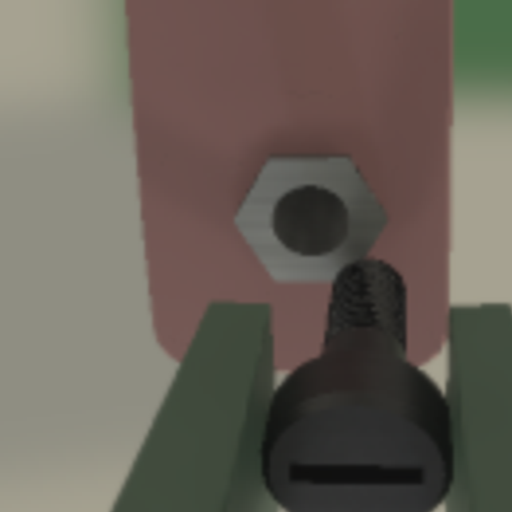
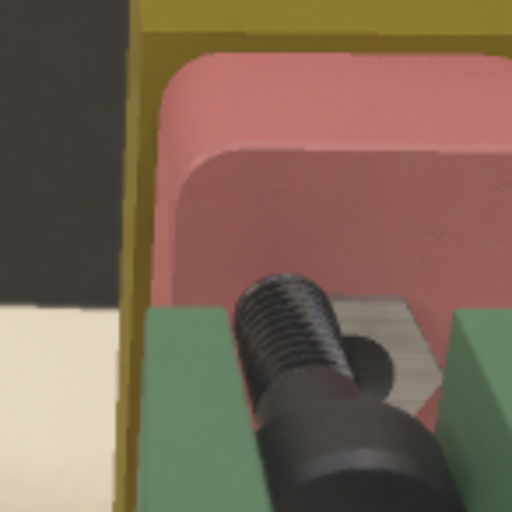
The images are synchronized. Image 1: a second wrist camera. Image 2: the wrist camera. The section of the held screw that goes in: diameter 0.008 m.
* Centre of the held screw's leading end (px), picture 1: (368, 289)
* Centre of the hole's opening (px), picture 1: (310, 221)
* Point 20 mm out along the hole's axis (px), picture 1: (300, 316)
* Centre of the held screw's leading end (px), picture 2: (281, 315)
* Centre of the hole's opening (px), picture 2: (344, 378)
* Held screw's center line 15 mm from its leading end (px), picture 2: (312, 419)
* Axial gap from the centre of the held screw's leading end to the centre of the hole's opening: 2.1 mm
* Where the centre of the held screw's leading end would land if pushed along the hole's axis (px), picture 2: (278, 302)
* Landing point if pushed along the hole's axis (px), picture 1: (368, 280)
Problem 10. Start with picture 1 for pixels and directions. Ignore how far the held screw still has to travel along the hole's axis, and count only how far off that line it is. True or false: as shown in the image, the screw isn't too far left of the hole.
True
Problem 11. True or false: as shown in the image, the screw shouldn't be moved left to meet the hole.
False
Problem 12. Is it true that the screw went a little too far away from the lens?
Yes
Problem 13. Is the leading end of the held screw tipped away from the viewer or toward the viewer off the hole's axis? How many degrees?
0.3° toward
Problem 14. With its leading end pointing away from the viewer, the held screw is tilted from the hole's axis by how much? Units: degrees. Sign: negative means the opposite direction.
-0.3
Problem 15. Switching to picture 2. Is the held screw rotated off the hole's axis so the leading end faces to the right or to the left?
Left
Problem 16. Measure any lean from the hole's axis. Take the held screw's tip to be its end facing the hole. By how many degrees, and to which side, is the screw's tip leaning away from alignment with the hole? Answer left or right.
2.4 degrees, left
